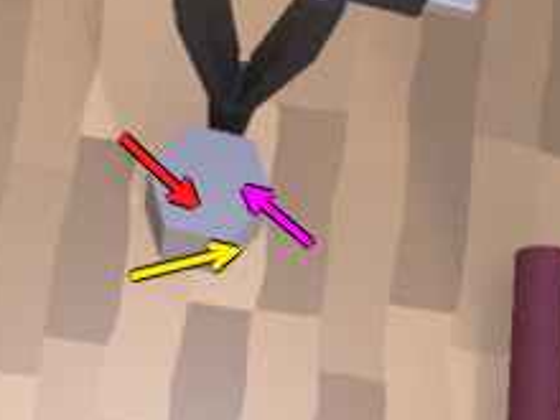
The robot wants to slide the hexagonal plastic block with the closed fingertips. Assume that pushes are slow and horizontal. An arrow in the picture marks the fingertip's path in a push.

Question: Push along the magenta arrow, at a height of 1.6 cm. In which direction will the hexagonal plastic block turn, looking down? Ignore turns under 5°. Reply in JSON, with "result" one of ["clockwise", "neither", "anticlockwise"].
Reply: {"result": "anticlockwise"}
